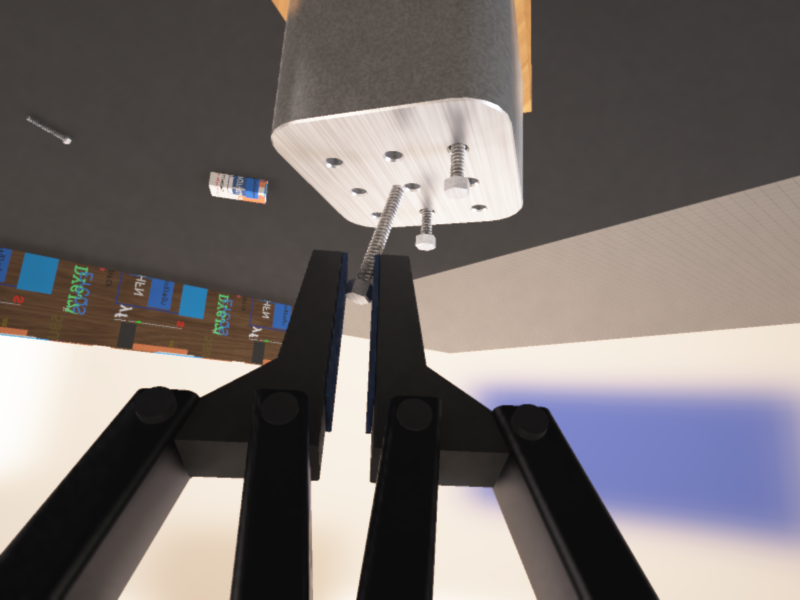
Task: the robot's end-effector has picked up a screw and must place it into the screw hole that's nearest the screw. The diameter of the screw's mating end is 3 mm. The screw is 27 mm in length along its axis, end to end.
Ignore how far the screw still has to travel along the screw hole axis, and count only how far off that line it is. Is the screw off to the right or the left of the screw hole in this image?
The right
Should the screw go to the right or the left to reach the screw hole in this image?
The left
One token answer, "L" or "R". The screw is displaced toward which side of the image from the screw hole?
R
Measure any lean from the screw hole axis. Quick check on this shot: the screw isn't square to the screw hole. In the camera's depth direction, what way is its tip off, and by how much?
Away from the camera, 12°
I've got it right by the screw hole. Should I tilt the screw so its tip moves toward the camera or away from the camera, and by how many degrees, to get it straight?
Tip toward the camera, 12°
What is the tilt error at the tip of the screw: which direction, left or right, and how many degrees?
Right, 14°
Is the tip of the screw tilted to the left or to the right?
The tip is tilted to the right.
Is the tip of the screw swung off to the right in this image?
Yes.
